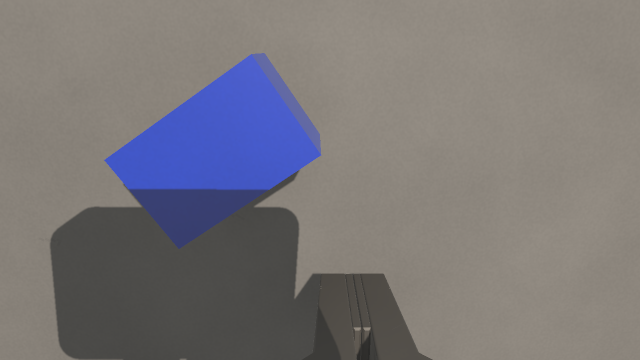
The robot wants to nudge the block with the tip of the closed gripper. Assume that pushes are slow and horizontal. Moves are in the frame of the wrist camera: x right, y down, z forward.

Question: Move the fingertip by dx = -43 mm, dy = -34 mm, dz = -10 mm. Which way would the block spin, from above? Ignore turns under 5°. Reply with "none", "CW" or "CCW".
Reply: CW
